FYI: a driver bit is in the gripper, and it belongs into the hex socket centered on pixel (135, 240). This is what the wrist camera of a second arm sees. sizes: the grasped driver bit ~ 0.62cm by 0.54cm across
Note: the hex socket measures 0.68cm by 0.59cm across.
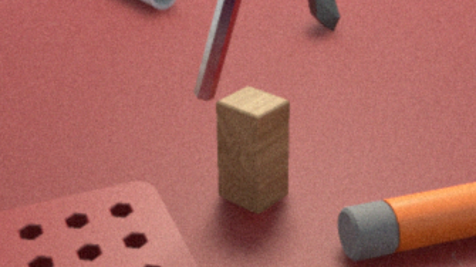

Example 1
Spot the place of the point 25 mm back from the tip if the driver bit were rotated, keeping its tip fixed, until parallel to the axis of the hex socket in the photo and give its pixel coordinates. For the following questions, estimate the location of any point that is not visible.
(204, 17)
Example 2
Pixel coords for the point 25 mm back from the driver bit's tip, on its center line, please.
(225, 17)
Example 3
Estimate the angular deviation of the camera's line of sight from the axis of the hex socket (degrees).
48°
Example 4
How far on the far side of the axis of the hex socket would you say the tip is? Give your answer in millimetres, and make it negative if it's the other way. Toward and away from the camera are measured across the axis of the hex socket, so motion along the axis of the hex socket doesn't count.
24.3
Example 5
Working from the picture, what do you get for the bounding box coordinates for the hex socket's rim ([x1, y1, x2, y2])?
[123, 232, 146, 247]
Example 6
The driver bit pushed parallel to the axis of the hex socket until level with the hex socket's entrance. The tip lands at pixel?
(202, 184)
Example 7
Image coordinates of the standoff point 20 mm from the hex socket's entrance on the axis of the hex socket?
(132, 183)
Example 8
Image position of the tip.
(203, 96)
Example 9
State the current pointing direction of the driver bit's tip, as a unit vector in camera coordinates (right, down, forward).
[-0.27, 0.87, 0.42]
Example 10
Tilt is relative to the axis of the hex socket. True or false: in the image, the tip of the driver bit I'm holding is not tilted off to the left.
False
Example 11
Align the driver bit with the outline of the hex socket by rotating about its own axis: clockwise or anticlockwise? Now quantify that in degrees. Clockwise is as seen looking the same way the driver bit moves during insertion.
Clockwise, 1°
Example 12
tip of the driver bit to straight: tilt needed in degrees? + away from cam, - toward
+4°
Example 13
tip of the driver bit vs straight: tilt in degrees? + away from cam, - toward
-4°
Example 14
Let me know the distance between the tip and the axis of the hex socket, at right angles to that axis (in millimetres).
31.4 mm
